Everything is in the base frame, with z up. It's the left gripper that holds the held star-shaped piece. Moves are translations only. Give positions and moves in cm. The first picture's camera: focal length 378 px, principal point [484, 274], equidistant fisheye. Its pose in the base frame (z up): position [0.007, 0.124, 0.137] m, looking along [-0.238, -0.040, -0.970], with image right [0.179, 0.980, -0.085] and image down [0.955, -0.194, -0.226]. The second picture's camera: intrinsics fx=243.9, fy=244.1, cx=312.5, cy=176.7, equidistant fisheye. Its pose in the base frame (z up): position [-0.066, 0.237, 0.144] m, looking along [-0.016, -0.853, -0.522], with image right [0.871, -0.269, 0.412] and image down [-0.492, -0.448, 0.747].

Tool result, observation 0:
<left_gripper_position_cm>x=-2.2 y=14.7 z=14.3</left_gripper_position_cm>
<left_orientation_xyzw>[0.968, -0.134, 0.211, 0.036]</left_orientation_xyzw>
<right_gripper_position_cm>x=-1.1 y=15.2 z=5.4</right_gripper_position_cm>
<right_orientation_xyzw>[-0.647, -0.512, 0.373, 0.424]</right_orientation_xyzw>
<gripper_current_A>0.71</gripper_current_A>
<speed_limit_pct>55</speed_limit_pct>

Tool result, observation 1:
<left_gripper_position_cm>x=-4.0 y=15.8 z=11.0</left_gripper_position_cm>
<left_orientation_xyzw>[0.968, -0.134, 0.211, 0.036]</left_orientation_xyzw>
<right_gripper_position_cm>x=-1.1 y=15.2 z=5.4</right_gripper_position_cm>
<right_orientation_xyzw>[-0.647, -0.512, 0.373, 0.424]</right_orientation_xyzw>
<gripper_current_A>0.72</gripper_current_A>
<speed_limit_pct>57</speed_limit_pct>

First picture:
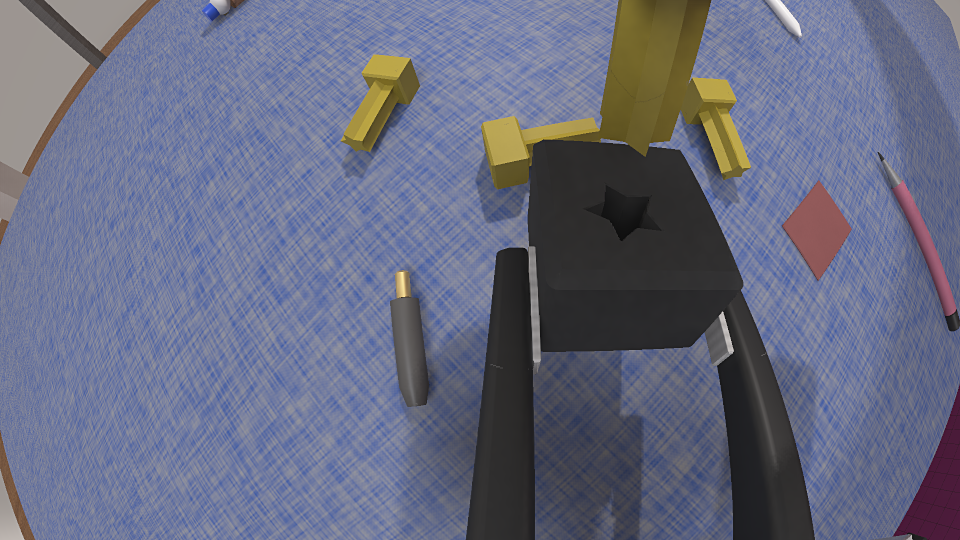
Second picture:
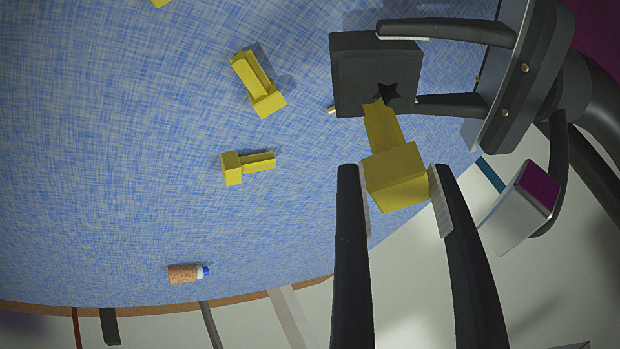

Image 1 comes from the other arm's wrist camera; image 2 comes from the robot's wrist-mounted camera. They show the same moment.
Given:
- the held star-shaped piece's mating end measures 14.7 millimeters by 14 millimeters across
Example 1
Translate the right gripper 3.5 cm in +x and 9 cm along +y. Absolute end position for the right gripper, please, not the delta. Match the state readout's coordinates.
x=2.4 y=24.2 z=5.4
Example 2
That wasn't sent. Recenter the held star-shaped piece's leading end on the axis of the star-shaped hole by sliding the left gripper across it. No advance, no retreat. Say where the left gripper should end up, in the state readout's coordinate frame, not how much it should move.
x=-3.3 y=15.6 z=11.3
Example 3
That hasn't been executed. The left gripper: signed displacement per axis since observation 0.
x=-1.8 y=1.1 z=-3.3
